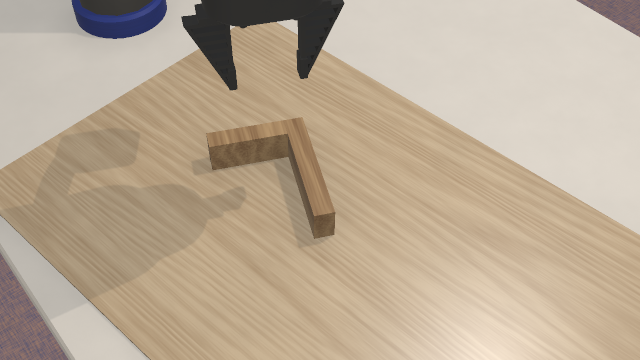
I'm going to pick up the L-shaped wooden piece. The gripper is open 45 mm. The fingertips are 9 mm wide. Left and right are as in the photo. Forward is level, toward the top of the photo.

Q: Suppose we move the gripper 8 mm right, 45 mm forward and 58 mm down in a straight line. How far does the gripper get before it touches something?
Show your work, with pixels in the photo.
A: Path of the gripper's tip: (267, 79) to (283, 98)
Height above the table: 102 mm to 44 mm
Nothing is in the way.
Answer: All the way
